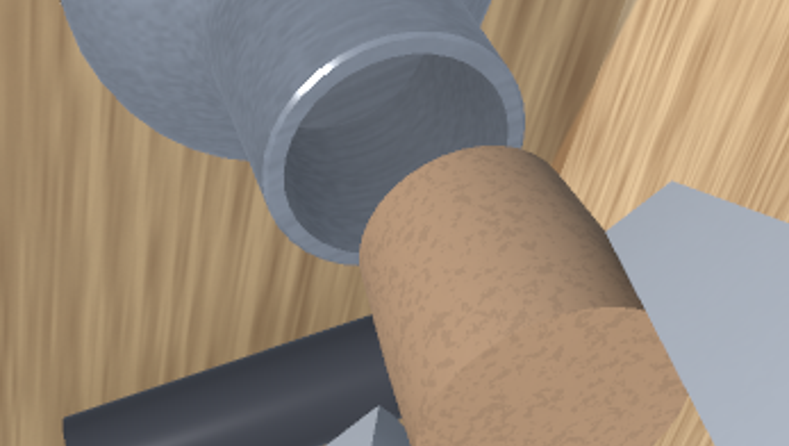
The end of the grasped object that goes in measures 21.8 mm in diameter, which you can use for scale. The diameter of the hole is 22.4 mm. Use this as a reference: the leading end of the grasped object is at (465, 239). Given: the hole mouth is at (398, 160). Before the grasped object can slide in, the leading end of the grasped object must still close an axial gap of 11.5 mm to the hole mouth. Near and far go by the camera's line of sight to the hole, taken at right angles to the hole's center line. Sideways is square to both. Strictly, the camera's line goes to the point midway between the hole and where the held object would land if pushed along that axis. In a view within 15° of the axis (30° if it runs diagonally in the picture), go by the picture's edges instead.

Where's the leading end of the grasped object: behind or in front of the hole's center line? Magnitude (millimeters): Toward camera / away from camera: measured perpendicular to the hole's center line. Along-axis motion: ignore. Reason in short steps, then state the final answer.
Leading end at (465, 239), hole at (398, 160)
Gap along the axis ≈ 11.5 mm
Pushed straight in, it lands at (423, 163)
Its miss has a component of 15.0 px away from the viewer
Scale that way ≈ 8.02 px/mm
Offset = 15.0 / 8.02 = 1.9 mm
Final answer: 1.9 mm behind
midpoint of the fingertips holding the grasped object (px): (547, 387)
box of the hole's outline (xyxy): [284, 53, 508, 252]
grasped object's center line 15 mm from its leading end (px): (524, 355)
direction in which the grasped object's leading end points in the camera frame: [-0.28, -0.74, 0.61]
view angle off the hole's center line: 41 degrees
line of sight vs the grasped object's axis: 45 degrees
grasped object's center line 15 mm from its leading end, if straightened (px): (530, 355)
